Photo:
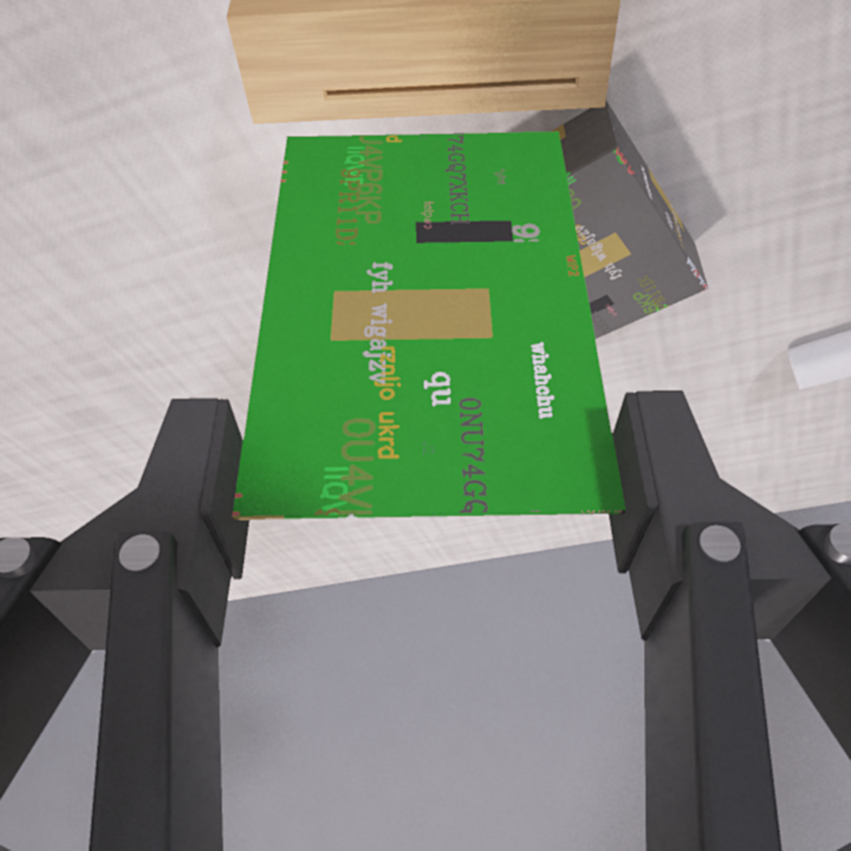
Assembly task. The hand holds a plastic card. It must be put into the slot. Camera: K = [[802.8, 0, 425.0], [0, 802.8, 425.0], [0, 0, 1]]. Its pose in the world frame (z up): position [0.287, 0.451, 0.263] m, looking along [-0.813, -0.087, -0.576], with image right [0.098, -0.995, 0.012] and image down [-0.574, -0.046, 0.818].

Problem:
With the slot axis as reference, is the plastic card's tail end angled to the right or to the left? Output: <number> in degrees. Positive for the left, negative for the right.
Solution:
0
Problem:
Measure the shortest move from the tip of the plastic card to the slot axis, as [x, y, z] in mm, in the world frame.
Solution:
[-2.8, -6.6, 0.0]
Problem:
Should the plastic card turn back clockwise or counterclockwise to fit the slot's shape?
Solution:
counterclockwise
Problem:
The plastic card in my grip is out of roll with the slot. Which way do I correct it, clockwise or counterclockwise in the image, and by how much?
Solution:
Counterclockwise, by 2°.
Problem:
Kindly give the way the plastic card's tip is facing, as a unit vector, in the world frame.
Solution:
[0.00, 0.00, -1.00]
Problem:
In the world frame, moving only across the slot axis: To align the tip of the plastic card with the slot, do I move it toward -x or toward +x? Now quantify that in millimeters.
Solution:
3 mm -x
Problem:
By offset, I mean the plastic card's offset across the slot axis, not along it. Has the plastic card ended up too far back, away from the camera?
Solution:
No
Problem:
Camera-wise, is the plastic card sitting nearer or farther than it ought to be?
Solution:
nearer
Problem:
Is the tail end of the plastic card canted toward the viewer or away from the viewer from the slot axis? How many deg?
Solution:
0°
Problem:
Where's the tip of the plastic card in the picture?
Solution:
(422, 135)
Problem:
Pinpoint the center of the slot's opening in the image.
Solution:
(450, 88)
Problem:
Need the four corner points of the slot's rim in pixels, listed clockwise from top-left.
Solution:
(330, 92), (571, 79), (570, 85), (331, 97)
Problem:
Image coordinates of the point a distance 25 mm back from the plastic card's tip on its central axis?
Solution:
(424, 219)
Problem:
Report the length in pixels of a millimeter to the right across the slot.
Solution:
4.6
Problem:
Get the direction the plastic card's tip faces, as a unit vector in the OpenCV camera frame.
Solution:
[-0.01, -0.82, 0.58]
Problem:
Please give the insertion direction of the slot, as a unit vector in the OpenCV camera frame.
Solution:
[-0.01, -0.82, 0.58]
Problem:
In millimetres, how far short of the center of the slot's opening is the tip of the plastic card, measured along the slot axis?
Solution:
22 mm
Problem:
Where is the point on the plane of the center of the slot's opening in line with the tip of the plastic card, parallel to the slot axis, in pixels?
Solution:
(421, 74)
